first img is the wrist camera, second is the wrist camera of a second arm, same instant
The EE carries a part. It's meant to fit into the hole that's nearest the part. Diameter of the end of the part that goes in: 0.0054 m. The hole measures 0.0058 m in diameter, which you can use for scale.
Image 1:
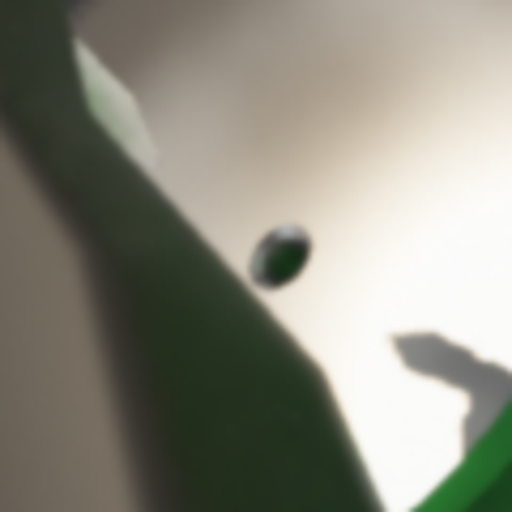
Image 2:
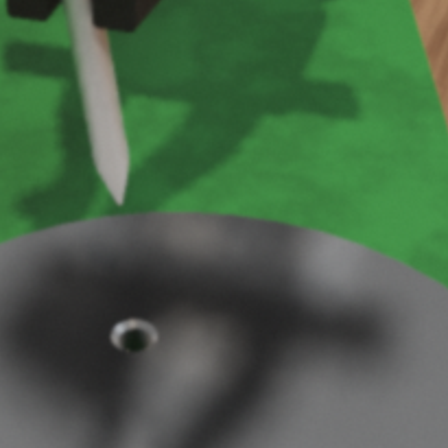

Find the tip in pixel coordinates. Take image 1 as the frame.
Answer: (155, 163)

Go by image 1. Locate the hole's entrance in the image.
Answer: (280, 257)

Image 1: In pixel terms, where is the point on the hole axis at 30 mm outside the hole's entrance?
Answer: (98, 128)

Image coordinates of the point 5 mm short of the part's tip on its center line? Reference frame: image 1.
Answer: (126, 134)

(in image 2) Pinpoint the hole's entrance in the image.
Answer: (134, 335)

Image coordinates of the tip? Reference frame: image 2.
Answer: (119, 202)

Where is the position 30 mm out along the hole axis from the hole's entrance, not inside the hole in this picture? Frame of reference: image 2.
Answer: (128, 195)

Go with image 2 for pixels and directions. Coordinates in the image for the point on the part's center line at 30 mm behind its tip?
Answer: (87, 34)

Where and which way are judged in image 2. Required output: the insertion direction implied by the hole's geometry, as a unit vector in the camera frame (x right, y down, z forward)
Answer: [0.06, 0.73, 0.68]

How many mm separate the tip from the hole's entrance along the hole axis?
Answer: 26 mm

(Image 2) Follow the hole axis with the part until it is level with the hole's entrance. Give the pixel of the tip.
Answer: (125, 320)

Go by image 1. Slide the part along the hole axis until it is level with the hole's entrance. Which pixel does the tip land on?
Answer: (307, 270)

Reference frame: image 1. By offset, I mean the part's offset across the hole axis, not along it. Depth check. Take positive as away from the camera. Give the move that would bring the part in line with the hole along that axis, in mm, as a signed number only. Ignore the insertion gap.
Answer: +4

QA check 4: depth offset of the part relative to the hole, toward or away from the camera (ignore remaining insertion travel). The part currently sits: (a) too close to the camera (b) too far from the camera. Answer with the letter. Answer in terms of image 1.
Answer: a

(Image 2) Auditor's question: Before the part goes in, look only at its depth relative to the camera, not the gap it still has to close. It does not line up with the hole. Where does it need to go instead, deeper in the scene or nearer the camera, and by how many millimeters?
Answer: Nearer the camera, 4 mm

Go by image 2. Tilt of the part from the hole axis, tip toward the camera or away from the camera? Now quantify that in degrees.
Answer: 0°
